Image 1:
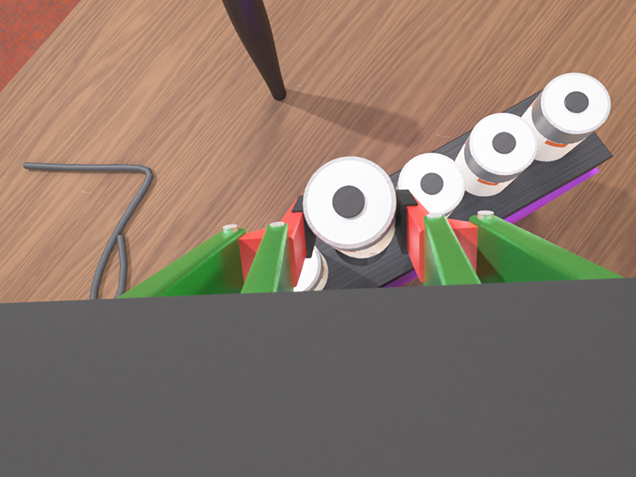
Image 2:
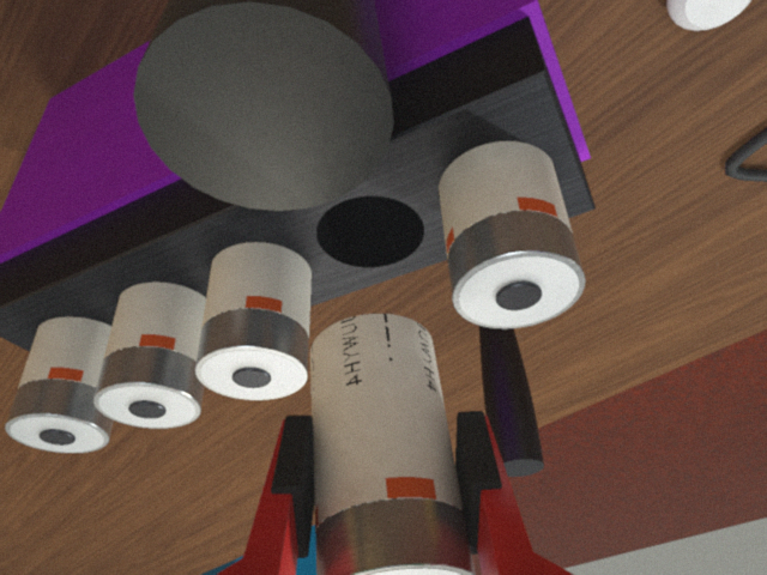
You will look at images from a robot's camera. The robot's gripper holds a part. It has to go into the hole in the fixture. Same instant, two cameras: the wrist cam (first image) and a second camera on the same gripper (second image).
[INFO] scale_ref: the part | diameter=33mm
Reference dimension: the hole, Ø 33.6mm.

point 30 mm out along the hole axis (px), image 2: [372, 314]
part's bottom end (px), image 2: [371, 350]
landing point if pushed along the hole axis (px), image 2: [368, 232]
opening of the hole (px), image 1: [360, 237]
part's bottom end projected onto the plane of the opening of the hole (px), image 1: [362, 239]
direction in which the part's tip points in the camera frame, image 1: [0.17, 0.10, 0.98]
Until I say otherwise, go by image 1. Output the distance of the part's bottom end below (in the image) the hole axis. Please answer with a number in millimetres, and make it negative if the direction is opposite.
+1.0
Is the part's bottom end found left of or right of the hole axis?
right
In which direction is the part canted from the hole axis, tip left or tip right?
right
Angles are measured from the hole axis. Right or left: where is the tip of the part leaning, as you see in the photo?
right
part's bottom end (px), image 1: [361, 224]
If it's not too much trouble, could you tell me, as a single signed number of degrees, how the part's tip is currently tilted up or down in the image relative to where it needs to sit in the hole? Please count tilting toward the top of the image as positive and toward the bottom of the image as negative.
+4°
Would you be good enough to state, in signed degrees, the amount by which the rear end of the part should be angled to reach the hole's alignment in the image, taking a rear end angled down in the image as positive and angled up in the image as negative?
-4°
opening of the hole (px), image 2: [370, 234]
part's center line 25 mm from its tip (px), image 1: [357, 217]
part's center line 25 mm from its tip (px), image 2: [380, 434]
